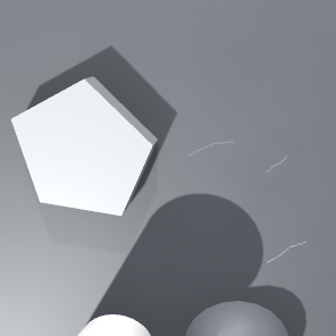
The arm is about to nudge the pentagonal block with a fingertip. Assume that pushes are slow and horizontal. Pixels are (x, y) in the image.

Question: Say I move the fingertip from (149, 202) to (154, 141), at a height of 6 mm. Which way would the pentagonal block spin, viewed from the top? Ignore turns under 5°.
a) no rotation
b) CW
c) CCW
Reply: c
